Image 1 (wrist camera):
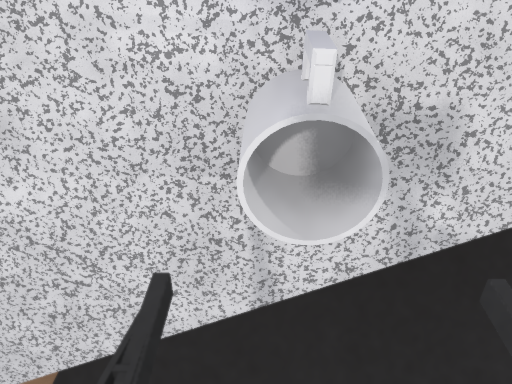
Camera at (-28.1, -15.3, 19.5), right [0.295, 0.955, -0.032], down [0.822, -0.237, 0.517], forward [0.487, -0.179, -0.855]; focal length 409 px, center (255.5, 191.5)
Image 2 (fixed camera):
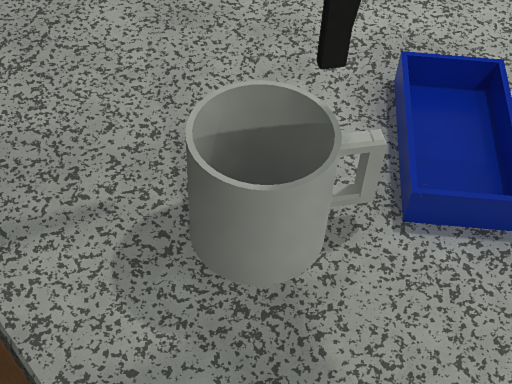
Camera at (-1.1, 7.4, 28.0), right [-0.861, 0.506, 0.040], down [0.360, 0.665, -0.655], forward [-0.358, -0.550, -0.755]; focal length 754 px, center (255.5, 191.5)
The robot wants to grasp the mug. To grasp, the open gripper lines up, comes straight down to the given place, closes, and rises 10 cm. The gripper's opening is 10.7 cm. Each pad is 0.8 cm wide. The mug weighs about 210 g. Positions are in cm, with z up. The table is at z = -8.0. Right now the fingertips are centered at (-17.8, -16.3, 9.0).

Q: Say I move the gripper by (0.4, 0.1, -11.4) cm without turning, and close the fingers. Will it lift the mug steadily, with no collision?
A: Yes
